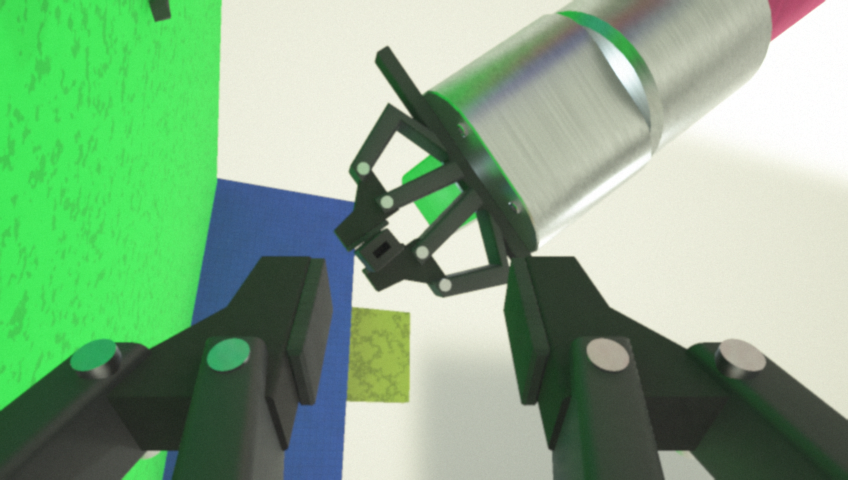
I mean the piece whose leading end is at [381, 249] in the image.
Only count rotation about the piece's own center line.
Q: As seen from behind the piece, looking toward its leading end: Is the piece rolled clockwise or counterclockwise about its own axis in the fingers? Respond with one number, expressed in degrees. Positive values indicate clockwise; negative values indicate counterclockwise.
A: 5
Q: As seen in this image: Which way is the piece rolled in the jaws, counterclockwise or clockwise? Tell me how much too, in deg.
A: 5° counterclockwise
